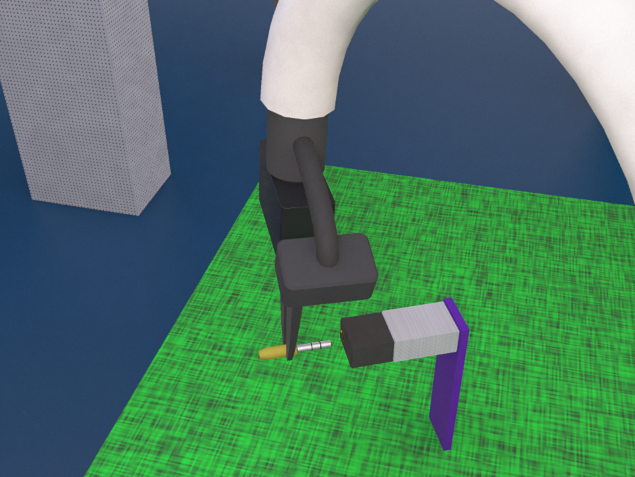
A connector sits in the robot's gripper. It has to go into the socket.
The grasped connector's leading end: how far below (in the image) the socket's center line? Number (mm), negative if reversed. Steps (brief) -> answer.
Leading end at x=331, y=343, socket at x=343, y=336
Gap along the axis ≈ 11.0 mm
Pushed straight in, it lands at x=343, y=341
Its miss has a component of 5.4 px down in the image
Scale that way ≈ 1.2 px/mm
Offset = 5.4 / 1.2 = 4.5 mm
Final answer: 4.5
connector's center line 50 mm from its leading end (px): x=272, y=352
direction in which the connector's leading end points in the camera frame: [0.97, -0.12, 0.19]
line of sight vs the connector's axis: 79°
